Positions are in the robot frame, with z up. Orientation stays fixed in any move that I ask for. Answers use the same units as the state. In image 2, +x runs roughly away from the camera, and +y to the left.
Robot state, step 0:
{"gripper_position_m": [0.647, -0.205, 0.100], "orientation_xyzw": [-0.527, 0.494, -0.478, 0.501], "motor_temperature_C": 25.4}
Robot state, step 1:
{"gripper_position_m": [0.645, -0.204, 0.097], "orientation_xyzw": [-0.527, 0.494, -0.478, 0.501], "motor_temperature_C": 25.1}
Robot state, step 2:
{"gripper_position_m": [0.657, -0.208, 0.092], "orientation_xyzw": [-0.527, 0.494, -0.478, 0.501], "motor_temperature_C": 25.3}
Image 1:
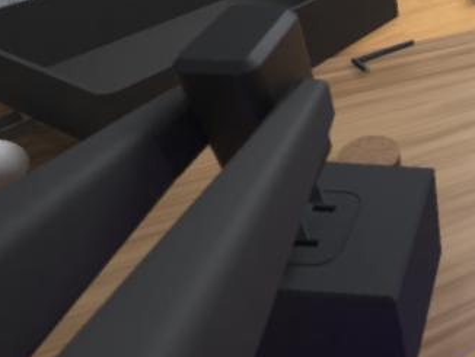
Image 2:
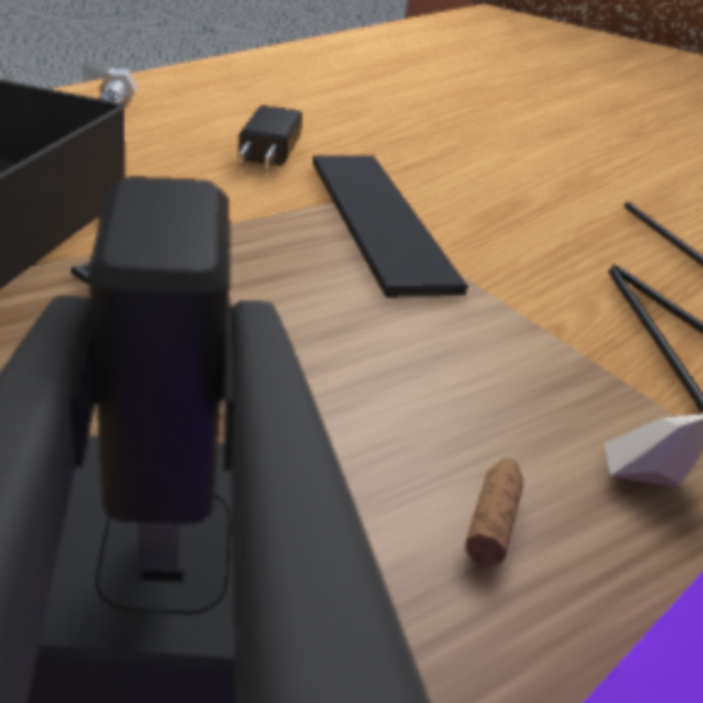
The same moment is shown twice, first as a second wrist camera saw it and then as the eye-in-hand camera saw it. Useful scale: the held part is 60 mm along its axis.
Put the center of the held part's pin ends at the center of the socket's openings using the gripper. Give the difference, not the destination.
[0.002, -0.001, -0.004]
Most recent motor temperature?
25.3 C
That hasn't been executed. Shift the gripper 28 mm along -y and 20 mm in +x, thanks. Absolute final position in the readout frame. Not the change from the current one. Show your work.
Now at [0.657, -0.208, 0.092]
Move by [0.020, -0.028, 0.000]
x: 0.657 + 0.020 = 0.677
y: -0.208 - 0.028 = -0.236
z: 0.092 + 0.000 = 0.092
So: [0.677, -0.236, 0.092]
